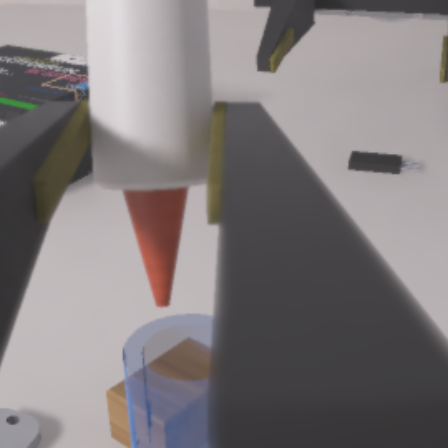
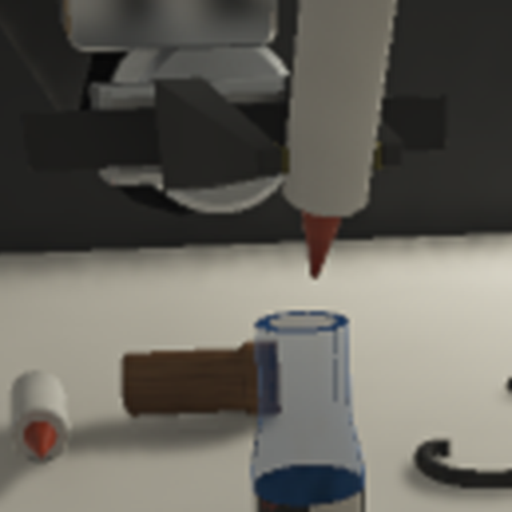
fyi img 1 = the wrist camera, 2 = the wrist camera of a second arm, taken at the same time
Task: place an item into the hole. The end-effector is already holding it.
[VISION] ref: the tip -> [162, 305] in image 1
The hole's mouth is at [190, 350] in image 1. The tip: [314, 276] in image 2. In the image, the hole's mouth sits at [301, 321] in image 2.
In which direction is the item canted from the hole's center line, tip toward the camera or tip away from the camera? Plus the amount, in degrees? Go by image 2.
away, 18 degrees
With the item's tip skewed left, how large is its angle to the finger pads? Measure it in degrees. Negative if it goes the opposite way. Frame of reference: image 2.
3
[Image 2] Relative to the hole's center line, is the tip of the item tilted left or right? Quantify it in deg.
left, 8 degrees
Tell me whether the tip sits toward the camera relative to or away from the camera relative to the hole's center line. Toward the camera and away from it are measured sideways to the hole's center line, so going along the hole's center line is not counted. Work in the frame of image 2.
away
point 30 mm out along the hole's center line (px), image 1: [185, 195]
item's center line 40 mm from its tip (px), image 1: [149, 61]
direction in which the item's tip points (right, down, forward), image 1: [0.05, 1.00, -0.04]
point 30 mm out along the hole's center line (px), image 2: [297, 196]
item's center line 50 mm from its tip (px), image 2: [339, 68]
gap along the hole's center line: 10.5 mm
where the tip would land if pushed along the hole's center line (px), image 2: [316, 318]
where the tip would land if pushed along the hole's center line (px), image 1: [165, 356]
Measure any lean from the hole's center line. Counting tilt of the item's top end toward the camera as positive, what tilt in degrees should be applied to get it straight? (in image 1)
19°
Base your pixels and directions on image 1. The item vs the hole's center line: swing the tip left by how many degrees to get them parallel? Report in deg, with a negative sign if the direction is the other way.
1
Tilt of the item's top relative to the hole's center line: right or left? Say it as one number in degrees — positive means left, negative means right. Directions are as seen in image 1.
1
